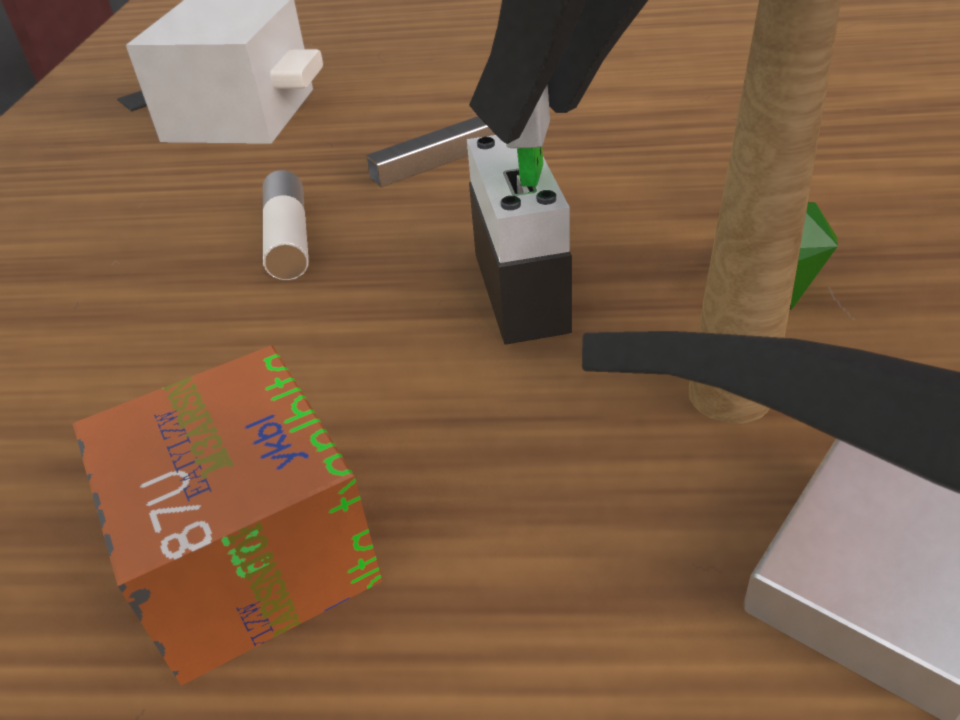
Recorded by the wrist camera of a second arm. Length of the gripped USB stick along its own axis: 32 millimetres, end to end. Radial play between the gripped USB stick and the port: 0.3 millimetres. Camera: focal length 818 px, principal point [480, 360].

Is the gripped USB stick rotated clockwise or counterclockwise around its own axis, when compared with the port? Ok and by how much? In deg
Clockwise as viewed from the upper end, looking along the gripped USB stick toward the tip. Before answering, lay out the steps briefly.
Across its tip, its midline runs from [524, 175] to [540, 175]
Matched to the port, that would run from [524, 177] to [540, 173]
So it's rolled about 22° clockwise
=> clockwise, 22°

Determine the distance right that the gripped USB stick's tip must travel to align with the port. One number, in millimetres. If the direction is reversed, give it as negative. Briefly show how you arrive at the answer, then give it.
Tip at [532, 175], port at [519, 181]
Gap along the axis ≈ 0.4 mm
Pushed straight in, it lands at [532, 176]
Its miss has a component of 13.0 px right
Scale that way ≈ 3.72 px/mm
Offset = 13.0 / 3.72 = 3.5 mm
=> -3.5

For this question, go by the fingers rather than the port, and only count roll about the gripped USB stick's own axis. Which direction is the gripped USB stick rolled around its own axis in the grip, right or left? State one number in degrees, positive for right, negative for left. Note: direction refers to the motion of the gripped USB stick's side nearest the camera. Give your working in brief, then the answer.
Across its tip, its midline runs from [524, 175] to [540, 175]
Square in the fingers, that would run from [526, 173] to [538, 177]
So it's rolled about 32° right
=> 32

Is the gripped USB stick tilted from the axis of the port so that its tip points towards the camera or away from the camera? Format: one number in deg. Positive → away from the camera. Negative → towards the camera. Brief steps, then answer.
If it were straight, the gripped USB stick would be seen about 61° from end-on
It's seen about 61° from end-on
Its upper end leans 61 - 61 = 0°
=> 0

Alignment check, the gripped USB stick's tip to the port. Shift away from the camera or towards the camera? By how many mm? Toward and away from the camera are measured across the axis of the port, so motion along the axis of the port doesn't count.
towards, 2.3 mm

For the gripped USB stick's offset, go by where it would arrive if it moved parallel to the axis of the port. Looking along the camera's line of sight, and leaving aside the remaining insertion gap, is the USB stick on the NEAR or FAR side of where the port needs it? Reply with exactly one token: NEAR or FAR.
FAR

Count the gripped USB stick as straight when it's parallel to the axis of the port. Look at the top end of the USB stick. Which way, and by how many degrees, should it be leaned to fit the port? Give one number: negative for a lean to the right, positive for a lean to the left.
-3°

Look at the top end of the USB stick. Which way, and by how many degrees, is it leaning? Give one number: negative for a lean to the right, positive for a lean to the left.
+3°

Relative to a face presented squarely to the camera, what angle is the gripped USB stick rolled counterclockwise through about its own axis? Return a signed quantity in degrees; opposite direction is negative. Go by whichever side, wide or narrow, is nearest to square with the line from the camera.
-12

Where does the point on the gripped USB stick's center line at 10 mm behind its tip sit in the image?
[529, 141]

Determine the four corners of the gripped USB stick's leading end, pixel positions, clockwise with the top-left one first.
[527, 164], [543, 164], [537, 186], [520, 187]

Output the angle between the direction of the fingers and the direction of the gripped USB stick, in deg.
32°

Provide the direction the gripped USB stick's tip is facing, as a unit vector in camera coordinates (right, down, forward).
[0.13, 0.74, 0.66]

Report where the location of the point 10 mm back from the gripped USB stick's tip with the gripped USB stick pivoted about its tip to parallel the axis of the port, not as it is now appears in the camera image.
[531, 141]
